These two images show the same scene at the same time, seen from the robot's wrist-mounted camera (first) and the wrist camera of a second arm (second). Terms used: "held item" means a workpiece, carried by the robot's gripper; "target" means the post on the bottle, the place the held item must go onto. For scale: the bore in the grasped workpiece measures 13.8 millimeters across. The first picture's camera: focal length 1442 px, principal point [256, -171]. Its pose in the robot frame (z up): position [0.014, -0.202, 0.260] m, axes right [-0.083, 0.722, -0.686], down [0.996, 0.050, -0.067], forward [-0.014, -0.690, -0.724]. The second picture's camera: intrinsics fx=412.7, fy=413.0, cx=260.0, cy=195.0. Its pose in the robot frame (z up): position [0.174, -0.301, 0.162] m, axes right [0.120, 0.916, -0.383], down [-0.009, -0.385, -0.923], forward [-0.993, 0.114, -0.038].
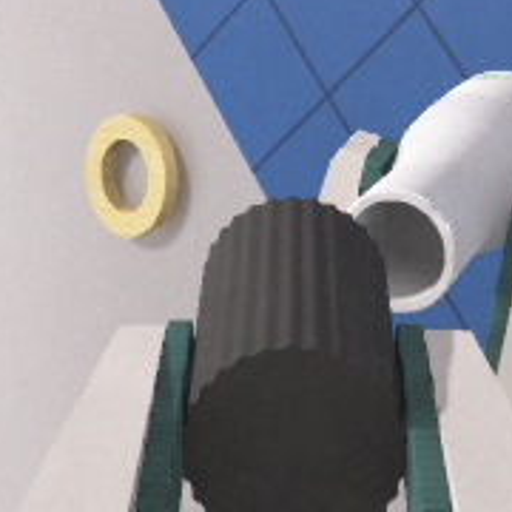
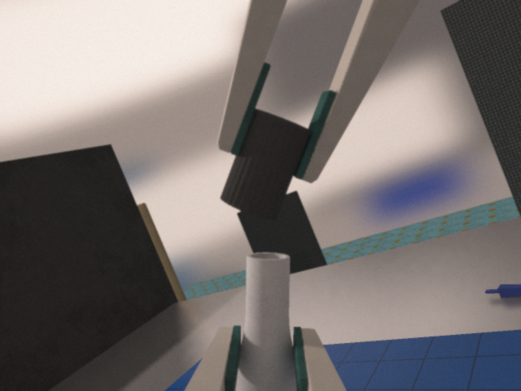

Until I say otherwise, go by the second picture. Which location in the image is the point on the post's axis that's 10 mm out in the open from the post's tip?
[268, 221]

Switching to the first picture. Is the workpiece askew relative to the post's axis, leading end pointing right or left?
left

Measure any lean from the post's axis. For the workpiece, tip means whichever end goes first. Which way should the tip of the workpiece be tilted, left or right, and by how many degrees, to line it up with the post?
Right, 18 degrees

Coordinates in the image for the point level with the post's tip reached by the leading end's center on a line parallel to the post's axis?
[338, 243]

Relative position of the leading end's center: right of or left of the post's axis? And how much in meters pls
left, 0.006 m

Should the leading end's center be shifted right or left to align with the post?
right

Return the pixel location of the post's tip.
[395, 251]

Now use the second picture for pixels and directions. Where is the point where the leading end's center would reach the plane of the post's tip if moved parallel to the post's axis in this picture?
[247, 256]

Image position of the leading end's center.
[248, 208]

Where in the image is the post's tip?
[268, 256]

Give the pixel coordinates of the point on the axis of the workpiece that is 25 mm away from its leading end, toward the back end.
[279, 126]

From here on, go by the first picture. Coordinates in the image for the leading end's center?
[294, 282]

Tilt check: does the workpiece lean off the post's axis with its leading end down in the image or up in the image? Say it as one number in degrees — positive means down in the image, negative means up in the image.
-10

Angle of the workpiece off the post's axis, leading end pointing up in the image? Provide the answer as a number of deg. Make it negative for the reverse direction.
10

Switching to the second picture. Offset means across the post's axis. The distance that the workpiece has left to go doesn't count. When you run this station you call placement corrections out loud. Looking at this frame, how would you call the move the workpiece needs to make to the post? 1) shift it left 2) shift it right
2
